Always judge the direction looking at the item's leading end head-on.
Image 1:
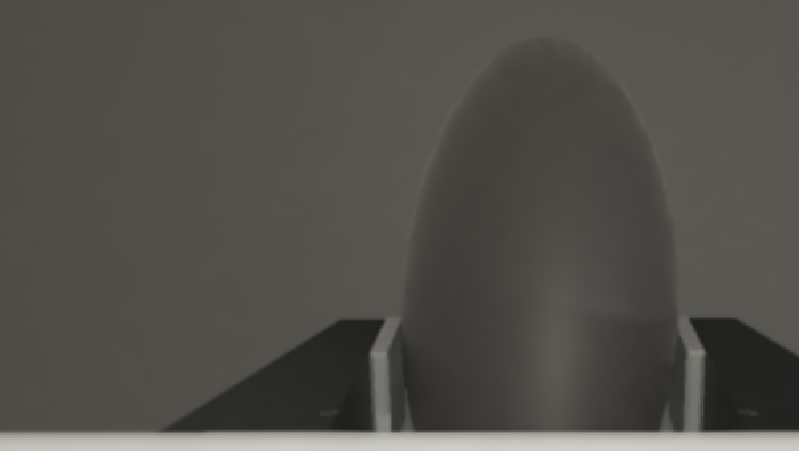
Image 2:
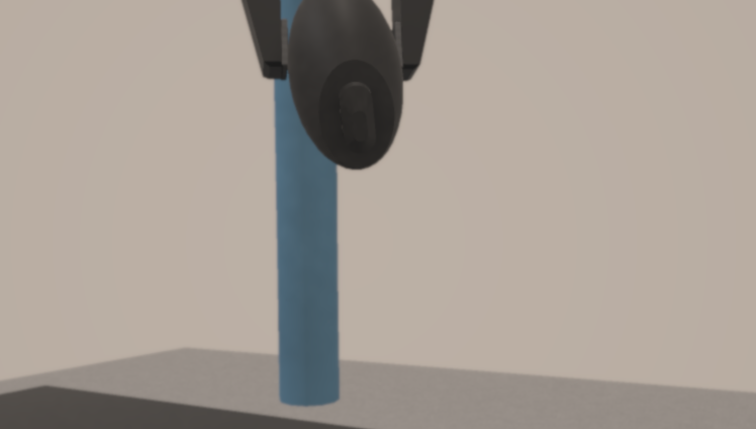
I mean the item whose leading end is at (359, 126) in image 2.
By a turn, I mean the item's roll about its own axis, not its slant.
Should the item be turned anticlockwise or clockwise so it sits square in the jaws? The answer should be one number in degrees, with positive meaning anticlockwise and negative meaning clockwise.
-10

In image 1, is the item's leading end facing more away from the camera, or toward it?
Away
